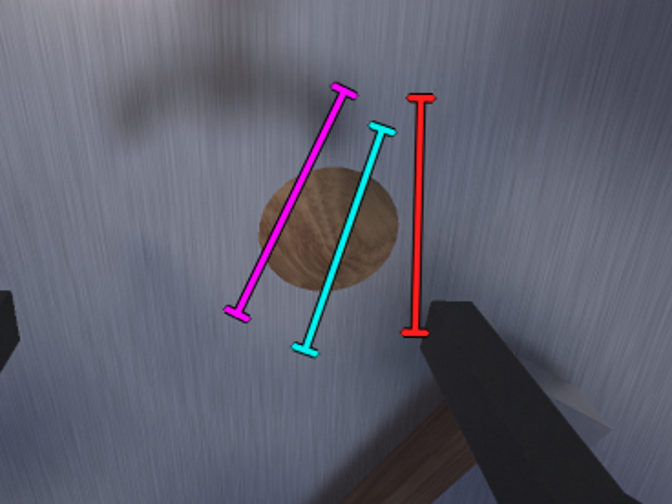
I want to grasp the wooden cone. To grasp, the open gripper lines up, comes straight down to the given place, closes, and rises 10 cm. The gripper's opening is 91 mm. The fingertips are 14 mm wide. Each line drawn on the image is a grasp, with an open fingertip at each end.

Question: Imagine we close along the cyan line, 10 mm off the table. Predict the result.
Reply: It slips out of the fingers as they lift.
